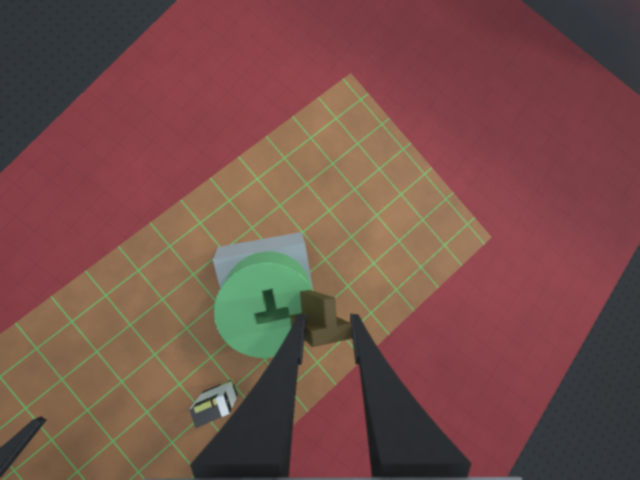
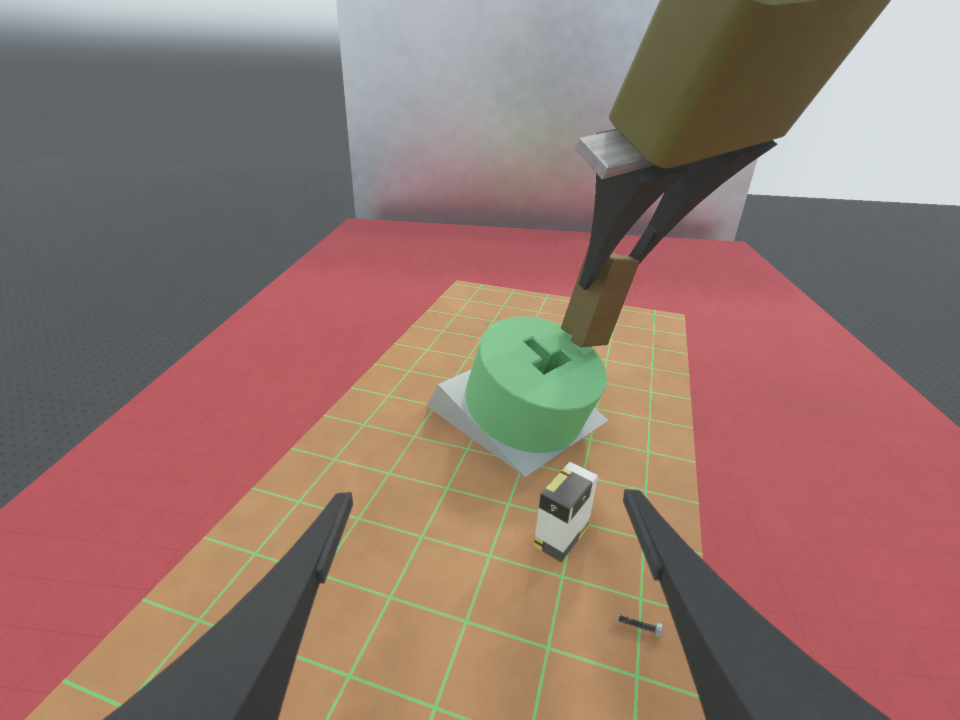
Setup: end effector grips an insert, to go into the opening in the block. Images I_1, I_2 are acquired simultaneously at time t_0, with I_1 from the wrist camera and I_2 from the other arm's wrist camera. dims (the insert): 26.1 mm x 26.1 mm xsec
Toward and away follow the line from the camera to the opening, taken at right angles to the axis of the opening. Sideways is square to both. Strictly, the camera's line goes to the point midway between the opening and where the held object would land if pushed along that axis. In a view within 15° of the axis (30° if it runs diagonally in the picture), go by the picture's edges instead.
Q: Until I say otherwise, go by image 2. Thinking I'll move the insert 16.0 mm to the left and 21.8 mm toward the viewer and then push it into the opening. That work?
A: No. Tilt the insert's rear end 5 deg to the right and 18 deg toward the viewer, pivoting on its tip. Twist it 7 deg anticlockwise, as seen from its rear end. Then make that move, and slide it straight in.
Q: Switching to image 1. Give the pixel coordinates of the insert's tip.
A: (305, 307)
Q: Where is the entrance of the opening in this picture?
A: (270, 306)
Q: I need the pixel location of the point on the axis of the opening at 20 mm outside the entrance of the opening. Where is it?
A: (269, 317)
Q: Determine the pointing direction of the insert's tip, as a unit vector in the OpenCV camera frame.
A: [-0.33, 0.07, 0.94]
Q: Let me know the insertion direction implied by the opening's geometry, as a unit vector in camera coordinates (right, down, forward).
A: [-0.15, -0.19, 0.97]
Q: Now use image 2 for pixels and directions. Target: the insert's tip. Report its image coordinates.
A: (579, 337)
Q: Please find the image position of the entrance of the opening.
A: (543, 352)
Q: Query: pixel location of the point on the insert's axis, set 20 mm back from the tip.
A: (589, 307)
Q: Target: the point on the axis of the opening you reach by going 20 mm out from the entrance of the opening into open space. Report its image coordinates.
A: (554, 327)
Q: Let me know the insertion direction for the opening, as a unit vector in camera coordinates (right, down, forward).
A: [-0.23, 0.71, 0.66]
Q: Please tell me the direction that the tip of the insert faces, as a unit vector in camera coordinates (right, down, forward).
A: [-0.25, 0.88, 0.40]
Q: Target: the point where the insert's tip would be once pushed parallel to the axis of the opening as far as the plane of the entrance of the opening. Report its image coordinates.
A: (576, 343)
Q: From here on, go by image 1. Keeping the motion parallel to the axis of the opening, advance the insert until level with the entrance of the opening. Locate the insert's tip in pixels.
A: (305, 304)
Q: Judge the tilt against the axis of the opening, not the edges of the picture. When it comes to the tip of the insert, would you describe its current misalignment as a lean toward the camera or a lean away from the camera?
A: Away
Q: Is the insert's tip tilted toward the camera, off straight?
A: No.
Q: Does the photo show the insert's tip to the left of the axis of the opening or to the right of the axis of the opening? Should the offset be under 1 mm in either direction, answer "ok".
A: Right
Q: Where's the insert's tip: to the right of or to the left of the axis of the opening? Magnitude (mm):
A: 27.0 mm right
